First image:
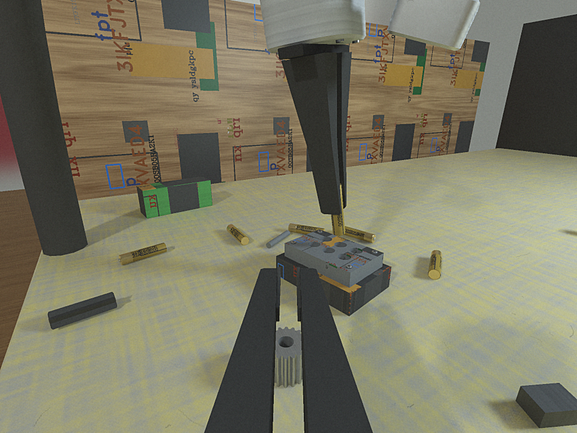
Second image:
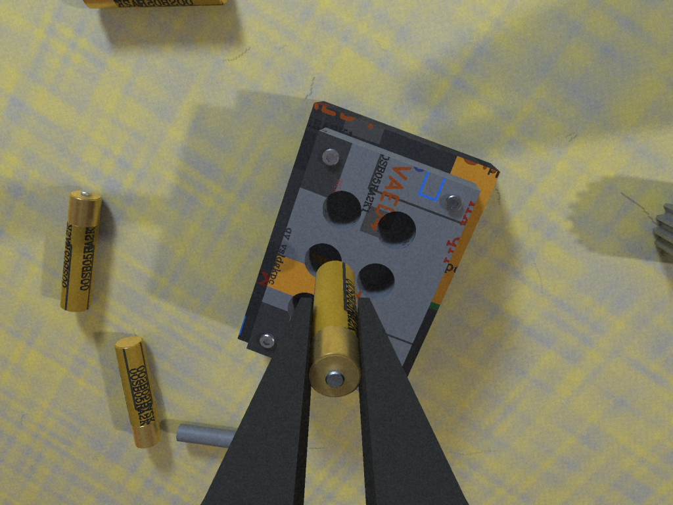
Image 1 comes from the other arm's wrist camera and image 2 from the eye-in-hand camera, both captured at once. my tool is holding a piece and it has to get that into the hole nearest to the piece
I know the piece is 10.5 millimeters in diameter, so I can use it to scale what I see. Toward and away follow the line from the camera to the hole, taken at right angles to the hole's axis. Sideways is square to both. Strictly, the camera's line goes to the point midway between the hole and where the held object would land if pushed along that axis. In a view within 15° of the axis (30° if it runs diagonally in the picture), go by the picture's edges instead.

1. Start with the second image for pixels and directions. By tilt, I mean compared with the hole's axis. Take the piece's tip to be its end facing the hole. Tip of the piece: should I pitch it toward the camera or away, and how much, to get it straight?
Away, 3°
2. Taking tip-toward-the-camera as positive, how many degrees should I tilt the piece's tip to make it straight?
-3 degrees
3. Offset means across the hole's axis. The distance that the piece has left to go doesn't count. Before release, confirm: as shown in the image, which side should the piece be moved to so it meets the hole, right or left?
Left
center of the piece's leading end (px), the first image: [339, 233]
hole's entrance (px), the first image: [340, 244]
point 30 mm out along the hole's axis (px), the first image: [342, 212]
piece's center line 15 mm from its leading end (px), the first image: [337, 217]
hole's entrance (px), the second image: [323, 261]
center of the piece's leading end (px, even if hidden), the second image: [335, 277]
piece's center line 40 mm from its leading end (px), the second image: [334, 364]
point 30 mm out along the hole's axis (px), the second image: [304, 299]
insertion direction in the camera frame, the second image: [0.12, -0.29, 0.95]
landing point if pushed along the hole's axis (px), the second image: [340, 263]
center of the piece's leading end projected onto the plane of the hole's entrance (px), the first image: [338, 246]
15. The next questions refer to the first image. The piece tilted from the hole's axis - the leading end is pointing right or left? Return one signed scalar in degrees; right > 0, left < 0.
8
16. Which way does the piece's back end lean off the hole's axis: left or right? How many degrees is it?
left, 8 degrees
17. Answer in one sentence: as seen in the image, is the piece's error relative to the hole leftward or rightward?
Its error is leftward.
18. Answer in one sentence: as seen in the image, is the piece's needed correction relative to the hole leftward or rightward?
Its needed correction is rightward.
